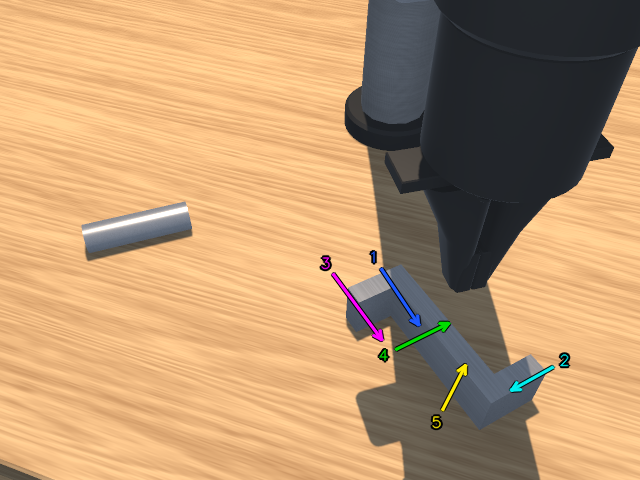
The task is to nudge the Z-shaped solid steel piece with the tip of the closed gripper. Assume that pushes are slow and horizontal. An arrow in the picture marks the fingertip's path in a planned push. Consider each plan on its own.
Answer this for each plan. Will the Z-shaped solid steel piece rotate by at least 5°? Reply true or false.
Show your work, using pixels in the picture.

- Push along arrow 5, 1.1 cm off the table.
Center of mass: (437, 342)
Path: (442, 409) to (465, 365)
Looking along the push, its line passes 2.2 cm right of the center of mass.
Pushing on the right turns it counterclockwise.
Answer: true

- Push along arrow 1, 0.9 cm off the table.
Center of mass: (437, 342)
Path: (381, 269) to (418, 324)
The line of the push goes through the center of mass.
That leaves almost no lever to turn it.
Answer: false
